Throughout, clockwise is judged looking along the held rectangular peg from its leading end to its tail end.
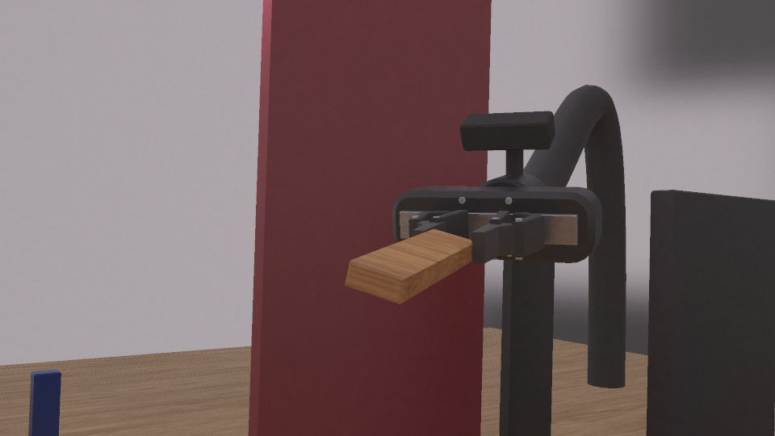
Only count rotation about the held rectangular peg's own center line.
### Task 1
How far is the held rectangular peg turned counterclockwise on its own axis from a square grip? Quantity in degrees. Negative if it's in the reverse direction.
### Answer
-14

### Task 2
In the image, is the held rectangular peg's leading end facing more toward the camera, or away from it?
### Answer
Toward
